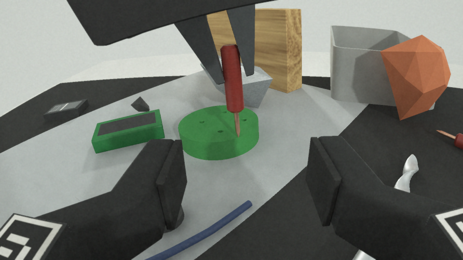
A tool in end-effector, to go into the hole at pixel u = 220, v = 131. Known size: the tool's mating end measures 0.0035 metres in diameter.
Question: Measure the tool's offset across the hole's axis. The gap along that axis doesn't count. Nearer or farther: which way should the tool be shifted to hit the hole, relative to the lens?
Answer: Farther
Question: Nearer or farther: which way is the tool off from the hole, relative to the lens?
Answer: Nearer
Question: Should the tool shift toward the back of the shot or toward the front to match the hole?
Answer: Toward the back
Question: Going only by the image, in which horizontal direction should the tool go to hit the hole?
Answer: Leftward
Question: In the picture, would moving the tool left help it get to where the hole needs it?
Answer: Yes
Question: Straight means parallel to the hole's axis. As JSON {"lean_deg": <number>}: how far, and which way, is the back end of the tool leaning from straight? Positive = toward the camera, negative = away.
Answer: {"lean_deg": -2}
